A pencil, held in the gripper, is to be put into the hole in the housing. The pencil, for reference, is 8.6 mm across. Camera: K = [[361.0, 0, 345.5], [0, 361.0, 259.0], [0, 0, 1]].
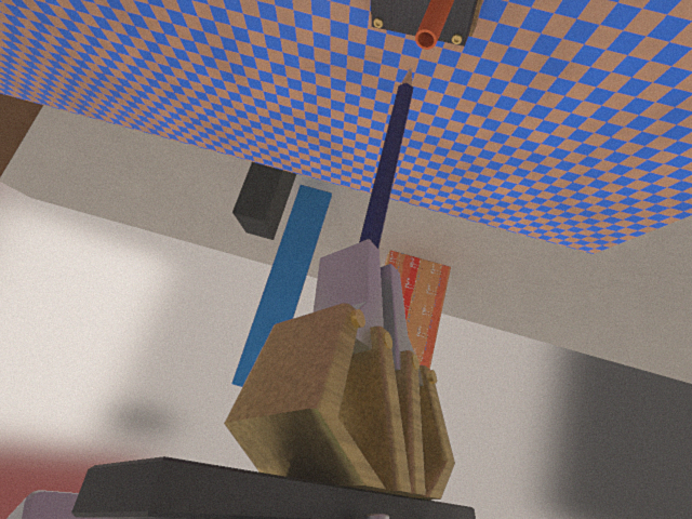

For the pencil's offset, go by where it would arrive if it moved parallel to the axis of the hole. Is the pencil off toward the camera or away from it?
toward
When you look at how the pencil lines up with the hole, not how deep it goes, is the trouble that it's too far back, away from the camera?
No
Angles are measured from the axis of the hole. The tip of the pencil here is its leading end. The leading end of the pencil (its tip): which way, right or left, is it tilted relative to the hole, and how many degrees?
Left, 6°
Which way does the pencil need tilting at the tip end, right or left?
Right
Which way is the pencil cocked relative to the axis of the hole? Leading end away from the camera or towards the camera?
Away
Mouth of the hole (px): [425, 39]
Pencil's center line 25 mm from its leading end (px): [403, 100]
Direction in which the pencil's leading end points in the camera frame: [0.23, -0.85, 0.47]
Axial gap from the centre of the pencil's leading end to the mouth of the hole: 22 mm
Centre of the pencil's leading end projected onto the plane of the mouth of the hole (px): [424, 36]
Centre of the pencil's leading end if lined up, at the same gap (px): [412, 71]
